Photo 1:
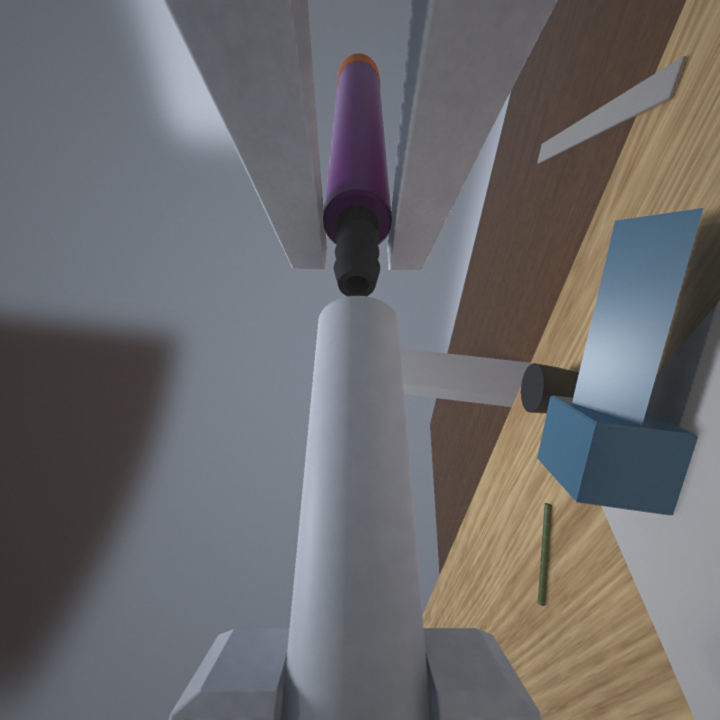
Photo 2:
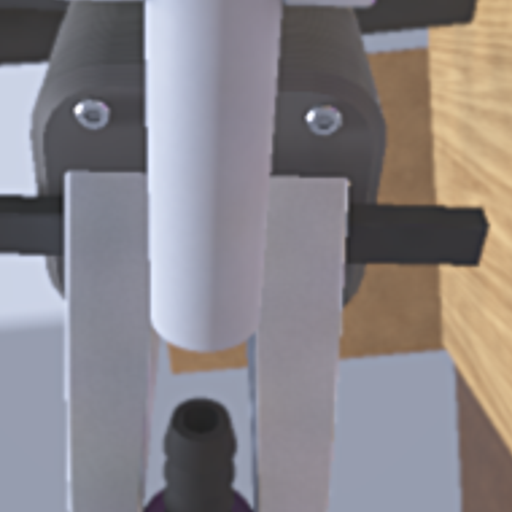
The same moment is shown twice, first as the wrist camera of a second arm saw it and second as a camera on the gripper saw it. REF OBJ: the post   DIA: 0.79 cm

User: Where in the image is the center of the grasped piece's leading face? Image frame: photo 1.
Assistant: (358, 322)
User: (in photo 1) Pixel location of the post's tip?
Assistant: (356, 285)
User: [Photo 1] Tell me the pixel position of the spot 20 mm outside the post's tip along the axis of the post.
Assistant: (355, 395)
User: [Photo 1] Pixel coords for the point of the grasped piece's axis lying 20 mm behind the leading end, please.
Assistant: (357, 474)
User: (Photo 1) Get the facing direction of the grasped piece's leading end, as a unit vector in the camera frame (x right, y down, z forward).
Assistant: [0.00, -0.83, 0.56]
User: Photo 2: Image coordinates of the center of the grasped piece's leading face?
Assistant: (205, 317)
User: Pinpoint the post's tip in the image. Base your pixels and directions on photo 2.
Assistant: (200, 418)
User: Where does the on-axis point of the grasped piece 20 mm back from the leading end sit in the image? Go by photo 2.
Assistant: (210, 136)
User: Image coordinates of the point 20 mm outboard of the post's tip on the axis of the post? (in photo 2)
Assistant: (204, 260)
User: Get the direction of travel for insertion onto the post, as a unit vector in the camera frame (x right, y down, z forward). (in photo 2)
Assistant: [-0.03, 0.82, 0.57]
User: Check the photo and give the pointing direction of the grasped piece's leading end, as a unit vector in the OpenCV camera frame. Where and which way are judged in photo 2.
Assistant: [-0.03, 0.82, 0.57]
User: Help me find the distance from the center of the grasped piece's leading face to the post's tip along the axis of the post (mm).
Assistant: 10.7
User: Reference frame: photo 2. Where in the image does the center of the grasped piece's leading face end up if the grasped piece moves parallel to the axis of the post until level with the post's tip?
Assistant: (203, 395)
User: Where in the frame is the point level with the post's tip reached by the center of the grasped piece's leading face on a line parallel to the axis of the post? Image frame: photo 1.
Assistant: (358, 268)
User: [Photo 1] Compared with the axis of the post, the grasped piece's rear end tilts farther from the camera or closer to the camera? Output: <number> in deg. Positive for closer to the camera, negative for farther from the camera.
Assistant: 0
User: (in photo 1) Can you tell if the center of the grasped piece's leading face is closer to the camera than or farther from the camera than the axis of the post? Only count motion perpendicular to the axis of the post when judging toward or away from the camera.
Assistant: Closer
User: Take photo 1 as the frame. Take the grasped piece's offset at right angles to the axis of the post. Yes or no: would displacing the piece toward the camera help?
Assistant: No
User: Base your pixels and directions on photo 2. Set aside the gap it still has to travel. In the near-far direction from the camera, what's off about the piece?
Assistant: It's too far from the camera.
